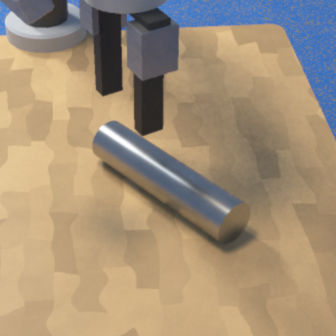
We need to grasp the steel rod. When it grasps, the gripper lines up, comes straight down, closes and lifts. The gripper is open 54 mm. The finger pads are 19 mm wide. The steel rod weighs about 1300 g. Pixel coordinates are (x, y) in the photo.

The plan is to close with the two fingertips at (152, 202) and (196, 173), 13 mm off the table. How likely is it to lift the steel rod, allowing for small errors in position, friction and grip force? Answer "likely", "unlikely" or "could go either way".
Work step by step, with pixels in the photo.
Way in: clear.
The fingers overlap it by 24 mm from their tips.
Width at the pads: 37 mm
Once gripped, the pads press on it head-on.
Weight: about 1300 g
Center of mass: (167, 178), 8 mm horizontally from the middle of where it's gripped
The pads can hold that.
Answer: likely
